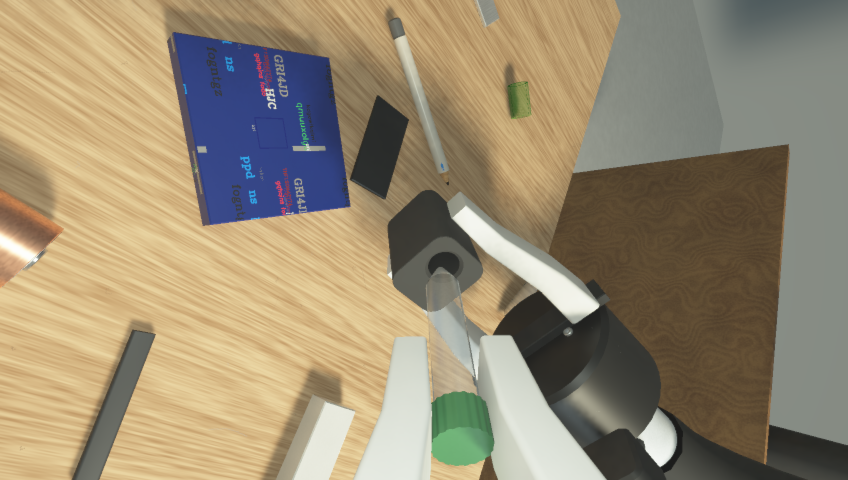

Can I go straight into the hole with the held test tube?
Not yet. Swing the held test tube's tail end 5 degrees to the right, pivoting on its leading end. Move the held test tube 1.8 mm to the right and 6.4 mm away from the viewer. Then push it straight in.
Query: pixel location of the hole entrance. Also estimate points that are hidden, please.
(444, 267)
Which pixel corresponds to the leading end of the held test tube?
(440, 270)
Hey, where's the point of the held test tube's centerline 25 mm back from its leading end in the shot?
(445, 313)
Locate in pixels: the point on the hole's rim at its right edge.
(459, 262)
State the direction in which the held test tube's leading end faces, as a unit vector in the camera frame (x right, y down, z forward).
[-0.02, -0.52, 0.85]
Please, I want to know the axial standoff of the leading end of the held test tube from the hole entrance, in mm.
10.2
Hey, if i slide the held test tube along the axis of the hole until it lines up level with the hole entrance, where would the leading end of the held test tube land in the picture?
(436, 255)
